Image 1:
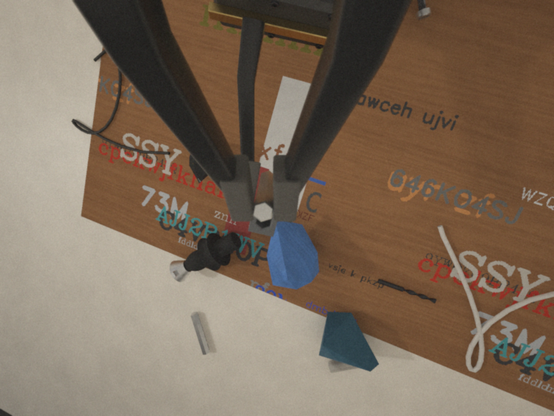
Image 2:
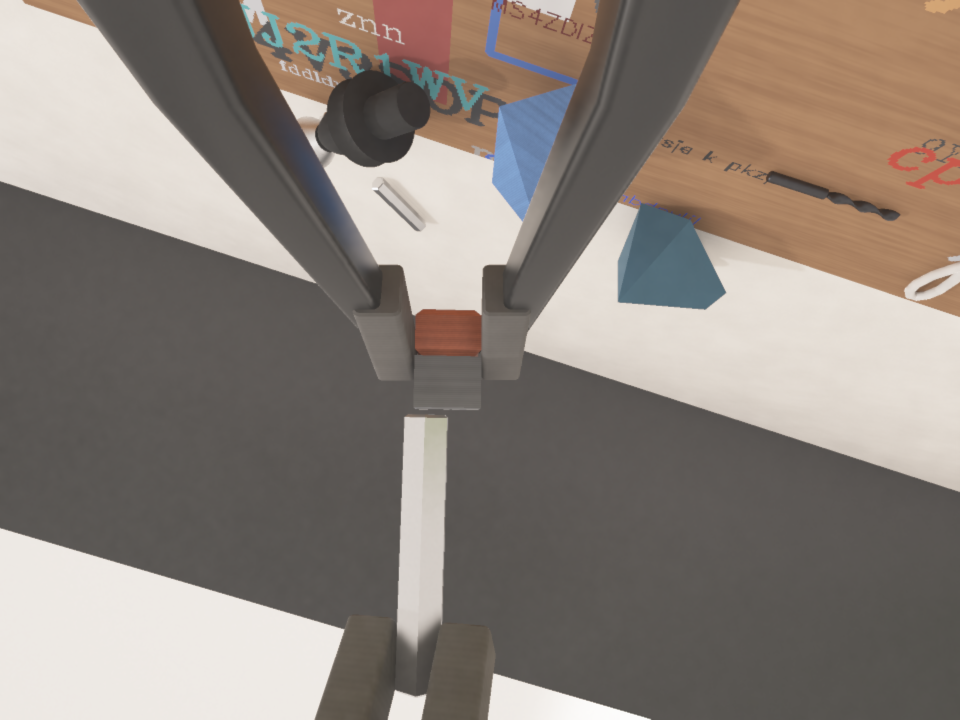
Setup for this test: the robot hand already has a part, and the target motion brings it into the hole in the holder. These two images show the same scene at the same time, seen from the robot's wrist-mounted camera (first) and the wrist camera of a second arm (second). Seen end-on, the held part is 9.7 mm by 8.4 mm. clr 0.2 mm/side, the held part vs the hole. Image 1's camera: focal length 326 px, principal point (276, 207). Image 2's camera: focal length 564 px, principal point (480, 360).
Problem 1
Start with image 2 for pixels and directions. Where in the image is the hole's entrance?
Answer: (447, 409)

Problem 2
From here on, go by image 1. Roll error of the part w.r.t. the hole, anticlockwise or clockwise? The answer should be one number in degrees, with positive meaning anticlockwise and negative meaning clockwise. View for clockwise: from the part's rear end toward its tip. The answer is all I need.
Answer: 3

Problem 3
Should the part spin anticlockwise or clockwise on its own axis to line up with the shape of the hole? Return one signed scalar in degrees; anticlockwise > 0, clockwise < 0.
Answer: -3

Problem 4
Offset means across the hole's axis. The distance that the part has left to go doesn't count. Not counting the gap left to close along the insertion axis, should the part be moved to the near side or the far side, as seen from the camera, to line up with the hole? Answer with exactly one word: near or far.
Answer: far

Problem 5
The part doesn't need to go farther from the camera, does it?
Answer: Yes, it does.

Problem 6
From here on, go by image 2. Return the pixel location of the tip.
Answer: (426, 414)

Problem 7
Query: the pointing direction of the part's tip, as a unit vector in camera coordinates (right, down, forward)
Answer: [0.02, -1.00, 0.09]

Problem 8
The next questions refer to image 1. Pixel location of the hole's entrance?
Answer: (263, 221)

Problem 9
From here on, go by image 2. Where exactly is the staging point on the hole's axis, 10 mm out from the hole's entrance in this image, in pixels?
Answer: (446, 449)

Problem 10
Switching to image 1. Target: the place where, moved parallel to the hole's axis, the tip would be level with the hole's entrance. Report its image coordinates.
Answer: (267, 177)

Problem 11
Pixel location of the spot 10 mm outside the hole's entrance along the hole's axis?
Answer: (263, 228)

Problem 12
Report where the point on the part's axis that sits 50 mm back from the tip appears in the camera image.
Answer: (263, 209)

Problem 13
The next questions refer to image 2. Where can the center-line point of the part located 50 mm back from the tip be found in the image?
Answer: (418, 674)

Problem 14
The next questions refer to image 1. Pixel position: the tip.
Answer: (267, 178)

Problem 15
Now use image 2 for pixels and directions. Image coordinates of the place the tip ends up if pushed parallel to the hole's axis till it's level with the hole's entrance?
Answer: (427, 408)

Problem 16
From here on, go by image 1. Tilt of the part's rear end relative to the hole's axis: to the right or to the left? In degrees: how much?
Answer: Left, 1 degree
